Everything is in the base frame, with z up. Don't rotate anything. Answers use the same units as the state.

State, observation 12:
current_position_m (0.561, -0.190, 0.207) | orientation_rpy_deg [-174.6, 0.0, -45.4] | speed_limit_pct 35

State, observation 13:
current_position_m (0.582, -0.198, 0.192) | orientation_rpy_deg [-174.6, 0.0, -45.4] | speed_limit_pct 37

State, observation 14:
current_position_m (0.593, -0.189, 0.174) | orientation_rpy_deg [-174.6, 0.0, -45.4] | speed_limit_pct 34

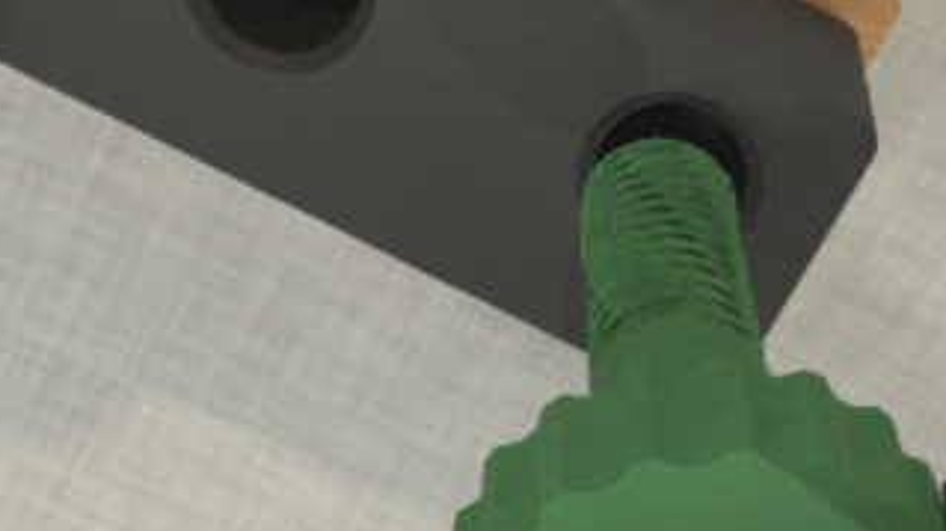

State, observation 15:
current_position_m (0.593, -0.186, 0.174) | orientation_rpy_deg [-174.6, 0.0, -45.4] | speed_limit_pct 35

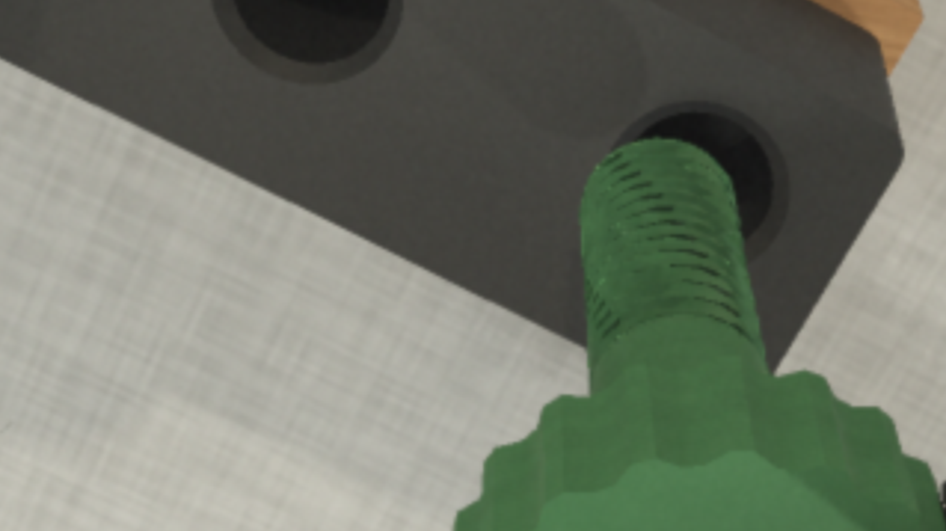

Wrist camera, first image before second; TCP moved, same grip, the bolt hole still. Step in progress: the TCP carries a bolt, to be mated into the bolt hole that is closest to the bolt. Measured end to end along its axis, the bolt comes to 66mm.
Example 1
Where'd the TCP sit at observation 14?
(0.593, -0.189, 0.174)
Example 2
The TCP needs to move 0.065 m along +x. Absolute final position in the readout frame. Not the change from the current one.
(0.658, -0.186, 0.174)
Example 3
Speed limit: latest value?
35%
